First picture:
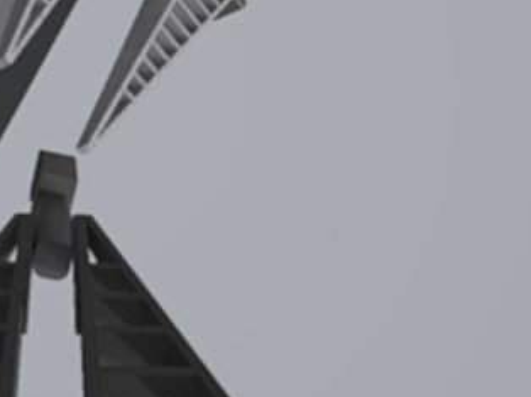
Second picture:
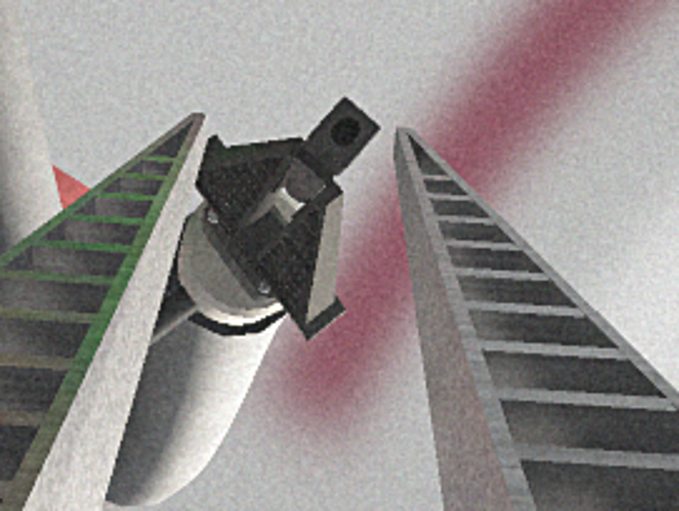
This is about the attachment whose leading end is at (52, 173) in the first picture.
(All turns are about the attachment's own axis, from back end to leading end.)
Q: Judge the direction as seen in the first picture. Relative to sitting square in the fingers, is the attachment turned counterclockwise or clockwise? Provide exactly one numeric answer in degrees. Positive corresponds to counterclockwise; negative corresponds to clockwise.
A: -11
